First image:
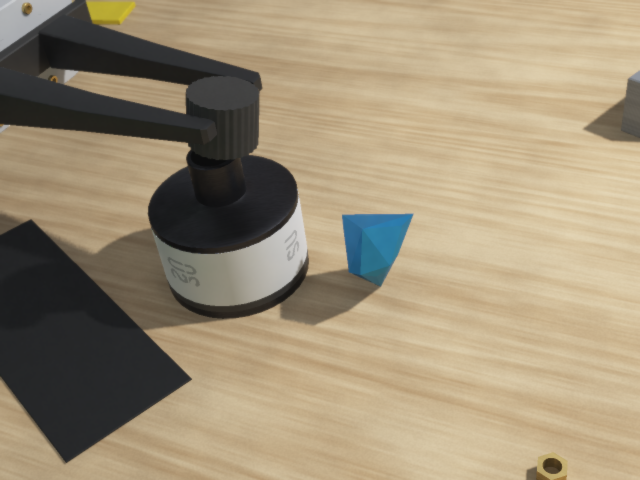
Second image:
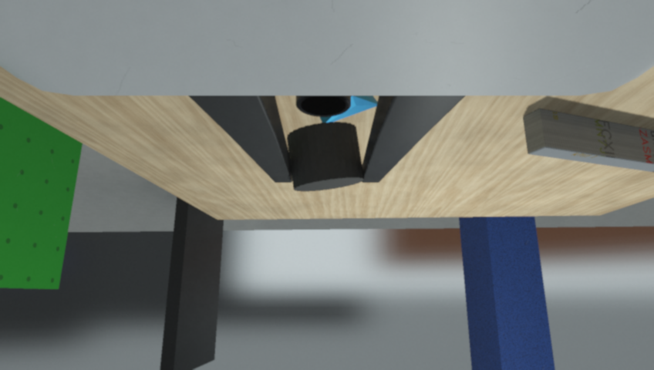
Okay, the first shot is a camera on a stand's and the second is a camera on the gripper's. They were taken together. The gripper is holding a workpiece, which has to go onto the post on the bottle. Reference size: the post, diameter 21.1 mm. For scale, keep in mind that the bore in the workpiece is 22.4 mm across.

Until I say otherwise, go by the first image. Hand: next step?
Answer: Tilt the workpiece's rear end 11 degrees left, pivoting on its leading end. Shift the workpiece 5 mm left and 5 mm farther from the camera. Then slide it straight on.
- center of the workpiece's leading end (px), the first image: (223, 141)
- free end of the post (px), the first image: (212, 153)
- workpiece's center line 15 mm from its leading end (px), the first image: (222, 106)
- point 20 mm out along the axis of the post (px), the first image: (202, 110)
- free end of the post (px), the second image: (323, 105)
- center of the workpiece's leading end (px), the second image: (321, 132)
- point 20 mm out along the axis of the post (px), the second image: (323, 155)
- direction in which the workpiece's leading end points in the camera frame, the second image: [-0.14, -0.98, 0.14]
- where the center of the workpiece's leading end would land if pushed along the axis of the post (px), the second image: (321, 114)
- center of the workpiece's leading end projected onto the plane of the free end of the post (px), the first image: (226, 158)
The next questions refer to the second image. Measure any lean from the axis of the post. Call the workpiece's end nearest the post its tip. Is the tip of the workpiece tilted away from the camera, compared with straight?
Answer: No
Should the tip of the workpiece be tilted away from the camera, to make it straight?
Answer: Yes
